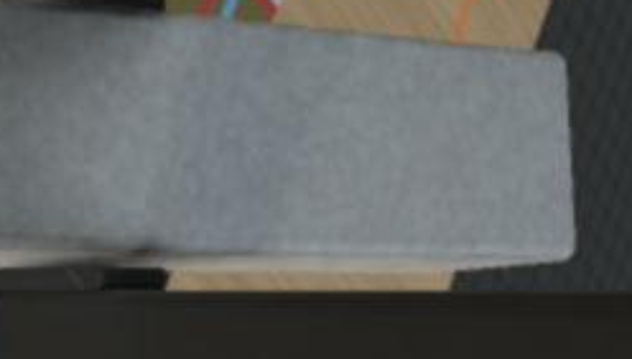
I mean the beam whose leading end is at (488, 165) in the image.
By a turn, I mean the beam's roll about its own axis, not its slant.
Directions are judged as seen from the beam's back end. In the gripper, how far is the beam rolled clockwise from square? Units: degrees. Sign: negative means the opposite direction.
-4
